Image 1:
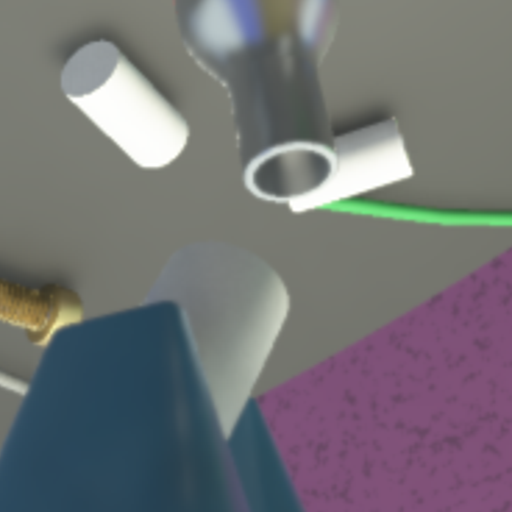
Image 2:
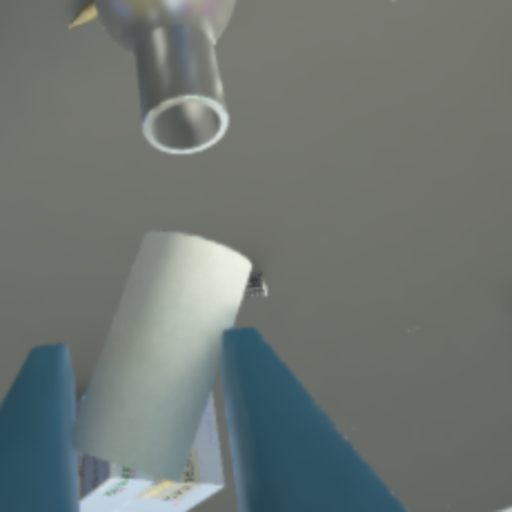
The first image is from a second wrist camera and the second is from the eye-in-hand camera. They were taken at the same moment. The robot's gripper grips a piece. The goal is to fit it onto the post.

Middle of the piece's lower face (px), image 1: (225, 290)
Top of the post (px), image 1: (292, 173)
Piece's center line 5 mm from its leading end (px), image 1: (211, 317)
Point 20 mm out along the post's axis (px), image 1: (318, 309)
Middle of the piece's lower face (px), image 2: (198, 250)
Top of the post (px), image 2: (186, 126)
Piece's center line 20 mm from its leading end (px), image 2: (151, 385)
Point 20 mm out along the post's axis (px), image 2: (204, 243)
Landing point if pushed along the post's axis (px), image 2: (186, 173)
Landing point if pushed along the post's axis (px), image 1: (213, 197)

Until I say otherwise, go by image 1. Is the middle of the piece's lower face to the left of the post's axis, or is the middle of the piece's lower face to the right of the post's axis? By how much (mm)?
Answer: 10 mm left

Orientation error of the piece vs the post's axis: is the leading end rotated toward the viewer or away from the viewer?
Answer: Away

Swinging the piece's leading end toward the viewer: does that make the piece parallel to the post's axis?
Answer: Yes

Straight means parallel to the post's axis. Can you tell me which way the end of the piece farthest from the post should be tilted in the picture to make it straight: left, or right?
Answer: Right

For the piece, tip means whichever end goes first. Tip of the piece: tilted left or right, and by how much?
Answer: Right by 23°

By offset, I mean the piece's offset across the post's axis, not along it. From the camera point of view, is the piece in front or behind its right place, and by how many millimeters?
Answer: Behind, 2 mm

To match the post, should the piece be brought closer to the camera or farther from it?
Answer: Closer
